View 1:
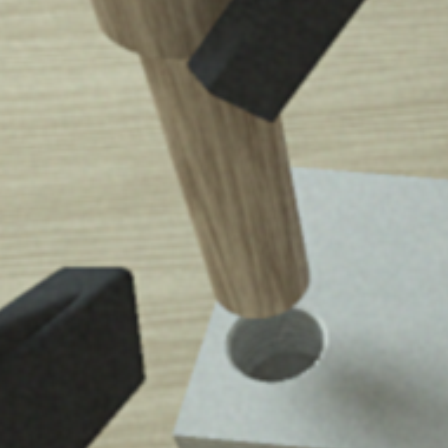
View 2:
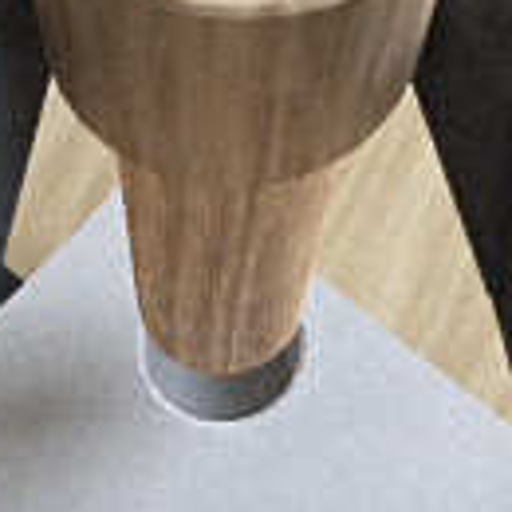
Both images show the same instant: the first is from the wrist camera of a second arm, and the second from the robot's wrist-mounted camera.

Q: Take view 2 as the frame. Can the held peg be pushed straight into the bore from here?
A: Yes. It's lined up and straight, so slide it straight in.
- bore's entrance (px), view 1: (276, 341)
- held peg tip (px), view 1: (261, 279)
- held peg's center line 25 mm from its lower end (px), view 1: (241, 199)
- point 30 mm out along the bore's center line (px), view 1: (255, 258)
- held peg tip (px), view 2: (220, 294)
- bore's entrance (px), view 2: (221, 344)
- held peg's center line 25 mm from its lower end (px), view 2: (223, 223)
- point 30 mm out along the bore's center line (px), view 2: (224, 277)
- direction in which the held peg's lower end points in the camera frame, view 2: [0.00, 0.52, 0.85]
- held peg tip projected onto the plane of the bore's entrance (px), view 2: (218, 344)
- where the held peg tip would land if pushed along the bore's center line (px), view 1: (277, 342)
